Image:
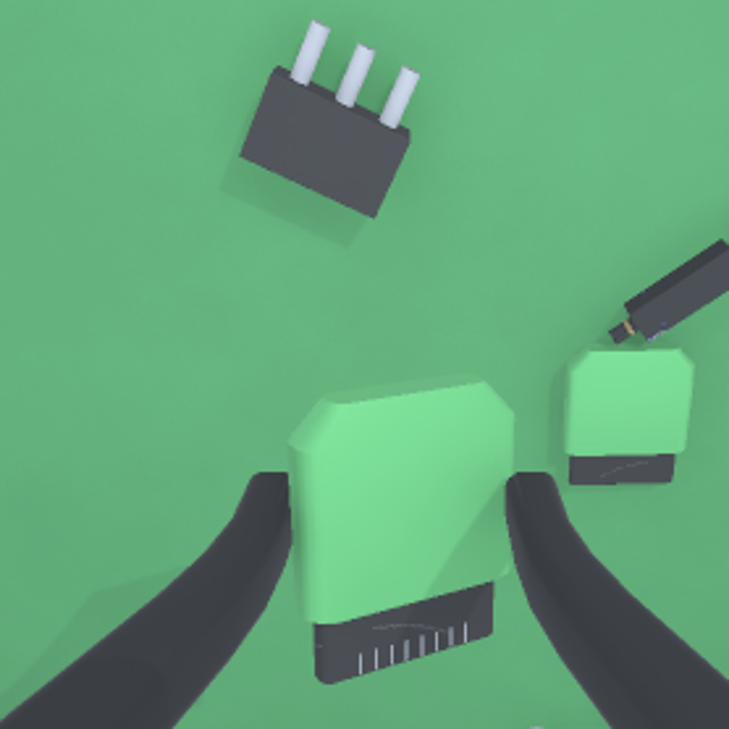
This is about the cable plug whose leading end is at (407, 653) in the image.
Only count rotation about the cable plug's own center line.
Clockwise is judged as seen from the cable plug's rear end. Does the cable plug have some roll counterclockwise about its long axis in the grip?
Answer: yes
